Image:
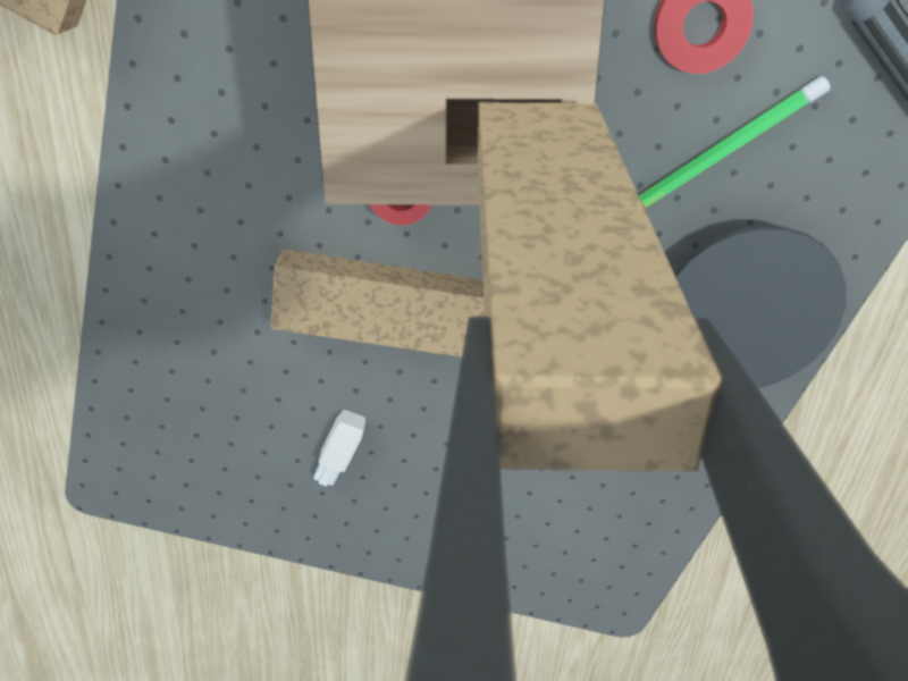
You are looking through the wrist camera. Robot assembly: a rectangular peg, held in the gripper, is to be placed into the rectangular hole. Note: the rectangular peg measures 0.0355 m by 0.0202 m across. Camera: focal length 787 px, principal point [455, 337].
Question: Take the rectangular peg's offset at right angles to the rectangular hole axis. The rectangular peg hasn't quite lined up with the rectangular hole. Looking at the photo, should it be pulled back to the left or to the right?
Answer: It should be pulled back to the left.

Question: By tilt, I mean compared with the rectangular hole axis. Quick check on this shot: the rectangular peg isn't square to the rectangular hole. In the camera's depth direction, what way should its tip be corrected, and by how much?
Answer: Away from the camera, 3°

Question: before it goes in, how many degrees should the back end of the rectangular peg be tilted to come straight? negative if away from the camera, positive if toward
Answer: +3°
